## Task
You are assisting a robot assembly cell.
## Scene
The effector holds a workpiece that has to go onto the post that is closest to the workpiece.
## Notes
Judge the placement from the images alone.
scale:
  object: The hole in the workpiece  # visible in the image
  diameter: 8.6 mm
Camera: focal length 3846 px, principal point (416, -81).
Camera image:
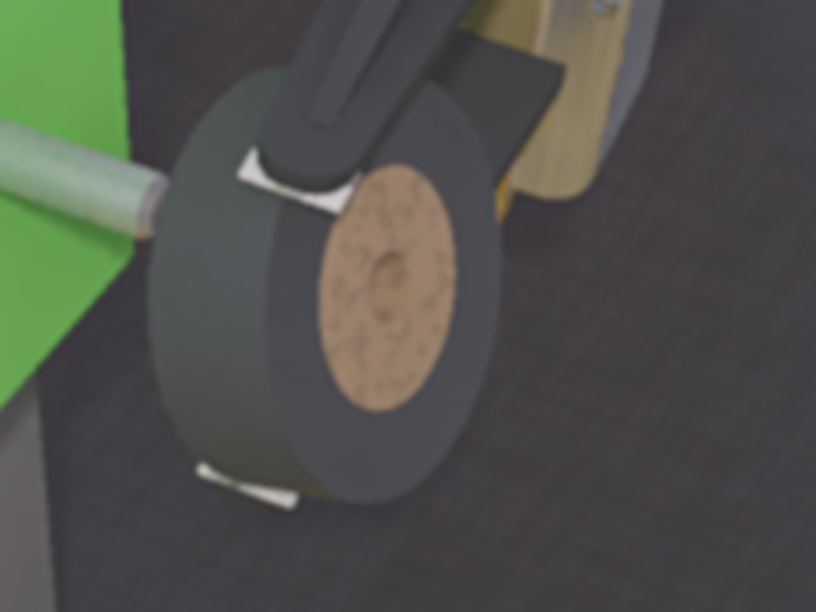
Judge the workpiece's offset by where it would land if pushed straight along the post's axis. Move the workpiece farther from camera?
Yes
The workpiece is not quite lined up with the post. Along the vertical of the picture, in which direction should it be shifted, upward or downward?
Upward
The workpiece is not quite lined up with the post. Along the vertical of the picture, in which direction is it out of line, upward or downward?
Downward
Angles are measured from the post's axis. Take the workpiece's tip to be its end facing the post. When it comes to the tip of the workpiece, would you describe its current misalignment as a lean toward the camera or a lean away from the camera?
Away
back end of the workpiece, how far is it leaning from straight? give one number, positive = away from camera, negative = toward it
-13°
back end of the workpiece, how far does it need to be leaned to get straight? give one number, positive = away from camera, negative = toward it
+13°
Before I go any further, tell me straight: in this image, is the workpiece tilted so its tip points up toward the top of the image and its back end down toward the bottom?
No
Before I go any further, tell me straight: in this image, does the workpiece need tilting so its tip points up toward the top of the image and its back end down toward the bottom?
Yes
